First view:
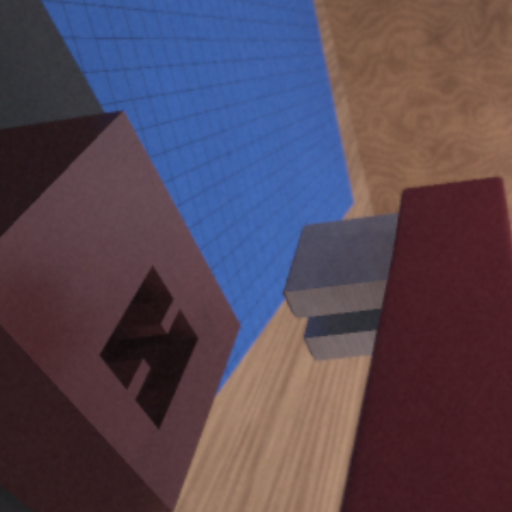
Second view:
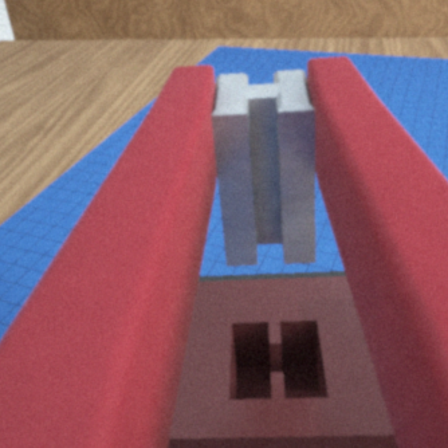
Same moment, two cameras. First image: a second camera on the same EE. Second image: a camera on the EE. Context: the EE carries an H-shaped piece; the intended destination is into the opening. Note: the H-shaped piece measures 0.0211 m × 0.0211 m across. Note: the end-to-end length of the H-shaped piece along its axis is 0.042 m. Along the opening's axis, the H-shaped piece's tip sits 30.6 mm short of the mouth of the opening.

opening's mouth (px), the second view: [276, 357]

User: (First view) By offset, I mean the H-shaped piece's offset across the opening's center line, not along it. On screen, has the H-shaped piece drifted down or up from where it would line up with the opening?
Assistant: Up

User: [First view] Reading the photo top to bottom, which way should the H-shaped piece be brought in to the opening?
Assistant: Toward the bottom
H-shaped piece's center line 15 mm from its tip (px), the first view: [372, 284]
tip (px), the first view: [305, 292]

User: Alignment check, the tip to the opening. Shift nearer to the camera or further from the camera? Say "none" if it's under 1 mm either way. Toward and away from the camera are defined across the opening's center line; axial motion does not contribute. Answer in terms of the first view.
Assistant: nearer

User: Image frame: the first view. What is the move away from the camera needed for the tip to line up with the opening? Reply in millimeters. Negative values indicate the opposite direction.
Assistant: -7.4
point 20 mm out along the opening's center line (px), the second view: [273, 300]
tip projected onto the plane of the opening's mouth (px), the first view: [174, 308]
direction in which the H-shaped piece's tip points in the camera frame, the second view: [0.08, 0.89, 0.45]
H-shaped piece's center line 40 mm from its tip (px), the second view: [261, 95]
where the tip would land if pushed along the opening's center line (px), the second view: [274, 325]
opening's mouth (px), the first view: [155, 345]
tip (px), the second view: [269, 239]

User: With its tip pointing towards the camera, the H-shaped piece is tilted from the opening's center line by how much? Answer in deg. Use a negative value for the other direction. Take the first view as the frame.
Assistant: 0
